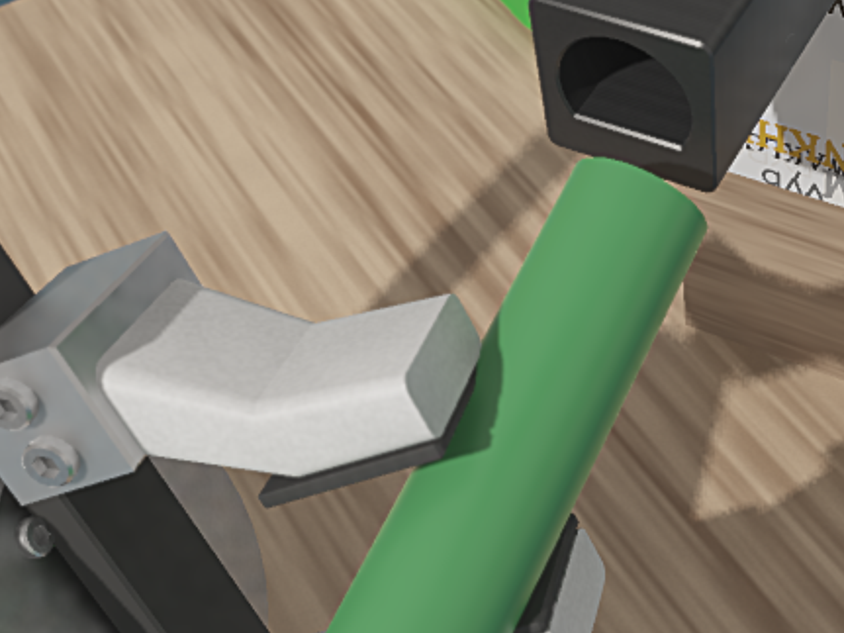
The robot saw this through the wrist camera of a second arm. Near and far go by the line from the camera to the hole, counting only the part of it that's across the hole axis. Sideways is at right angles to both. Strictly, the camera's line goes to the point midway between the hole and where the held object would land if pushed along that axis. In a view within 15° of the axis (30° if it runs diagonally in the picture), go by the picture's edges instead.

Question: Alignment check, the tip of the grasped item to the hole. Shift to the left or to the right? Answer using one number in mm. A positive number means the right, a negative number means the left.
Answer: -9.4

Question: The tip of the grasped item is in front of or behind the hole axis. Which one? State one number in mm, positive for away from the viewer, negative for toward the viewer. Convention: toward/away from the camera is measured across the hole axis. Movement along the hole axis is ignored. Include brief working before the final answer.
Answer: Tip at [640, 199], hole at [623, 99]
Gap along the axis ≈ 9.6 mm
Pushed straight in, it lands at [672, 152]
Its miss has a component of 14.3 px away from the viewer
Scale that way ≈ 4.74 px/mm
Offset = 14.3 / 4.74 = 3.0 mm
So: 3.0

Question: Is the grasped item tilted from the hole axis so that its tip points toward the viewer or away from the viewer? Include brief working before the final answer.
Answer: If it were straight, the grasped item would be seen about 53° from end-on
It's seen about 69° from end-on
Its rear end leans 69 - 53 = 16° away from the viewer, so its tip points toward the viewer
So: toward

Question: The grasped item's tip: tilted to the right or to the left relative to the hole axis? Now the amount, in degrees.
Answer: left, 7°

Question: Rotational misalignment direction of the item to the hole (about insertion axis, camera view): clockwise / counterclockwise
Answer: clockwise

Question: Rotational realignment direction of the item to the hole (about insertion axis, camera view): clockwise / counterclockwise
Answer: counterclockwise

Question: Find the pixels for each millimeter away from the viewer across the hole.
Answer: 4.8

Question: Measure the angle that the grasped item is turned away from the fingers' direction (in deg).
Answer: 58°
